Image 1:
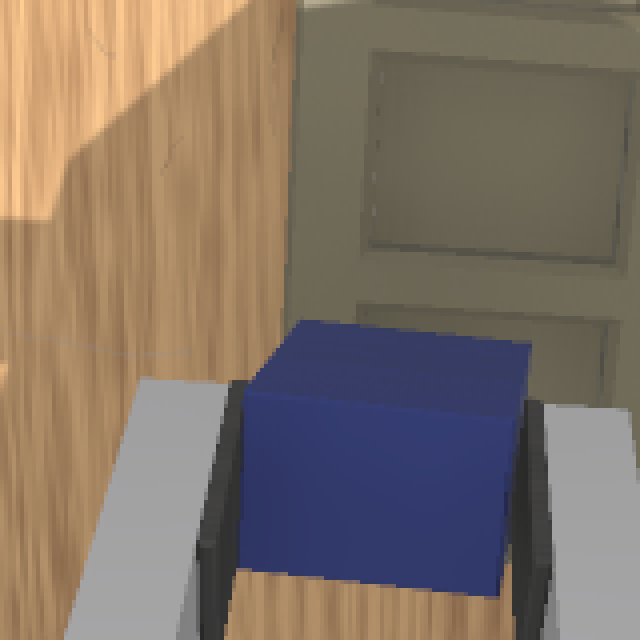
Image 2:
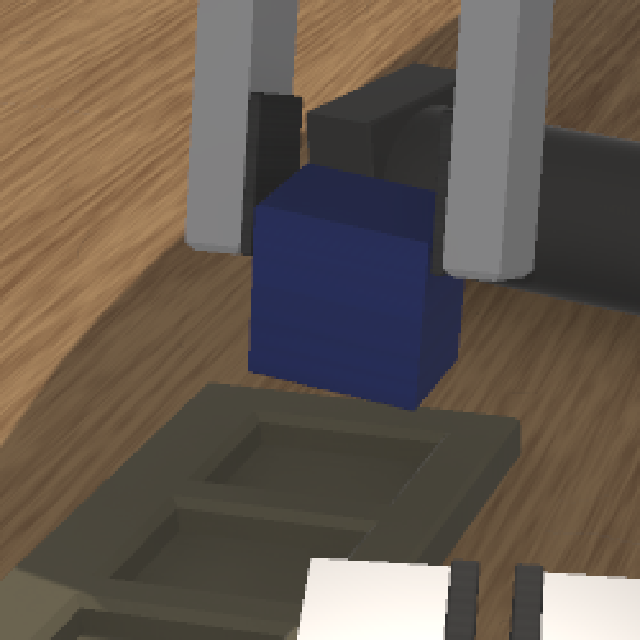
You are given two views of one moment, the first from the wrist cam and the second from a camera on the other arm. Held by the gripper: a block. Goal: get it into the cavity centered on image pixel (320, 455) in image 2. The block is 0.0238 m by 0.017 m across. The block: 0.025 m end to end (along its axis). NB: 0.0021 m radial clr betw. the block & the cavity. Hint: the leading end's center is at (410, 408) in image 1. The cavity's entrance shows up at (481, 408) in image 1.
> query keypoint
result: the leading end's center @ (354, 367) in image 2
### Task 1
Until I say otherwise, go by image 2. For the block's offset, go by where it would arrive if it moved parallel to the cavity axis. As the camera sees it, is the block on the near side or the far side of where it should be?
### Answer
the near side
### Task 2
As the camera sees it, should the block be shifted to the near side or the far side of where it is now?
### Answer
the far side
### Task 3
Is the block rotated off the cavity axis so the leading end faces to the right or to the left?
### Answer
left
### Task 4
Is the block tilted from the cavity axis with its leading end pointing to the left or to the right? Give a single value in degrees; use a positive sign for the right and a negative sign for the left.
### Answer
-6.6
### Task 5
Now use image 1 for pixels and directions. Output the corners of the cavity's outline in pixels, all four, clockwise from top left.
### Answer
(366, 313), (609, 329), (591, 498), (355, 485)
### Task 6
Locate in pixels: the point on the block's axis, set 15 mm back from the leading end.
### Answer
(388, 459)
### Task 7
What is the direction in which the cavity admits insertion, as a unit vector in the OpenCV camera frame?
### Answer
[-0.06, -0.29, 0.96]
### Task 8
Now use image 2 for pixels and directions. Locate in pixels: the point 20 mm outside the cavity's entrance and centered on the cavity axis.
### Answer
(311, 326)
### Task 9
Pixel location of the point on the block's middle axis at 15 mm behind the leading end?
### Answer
(361, 267)
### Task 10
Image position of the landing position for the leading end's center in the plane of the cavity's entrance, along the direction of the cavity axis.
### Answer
(361, 479)
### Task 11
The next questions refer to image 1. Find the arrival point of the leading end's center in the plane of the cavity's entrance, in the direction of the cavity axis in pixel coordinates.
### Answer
(411, 357)
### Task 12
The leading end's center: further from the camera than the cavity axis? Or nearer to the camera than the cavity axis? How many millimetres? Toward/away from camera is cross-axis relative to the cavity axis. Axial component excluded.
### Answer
nearer, 6.6 mm
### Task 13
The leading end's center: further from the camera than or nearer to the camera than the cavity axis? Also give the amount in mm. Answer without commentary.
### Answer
nearer, 6.6 mm
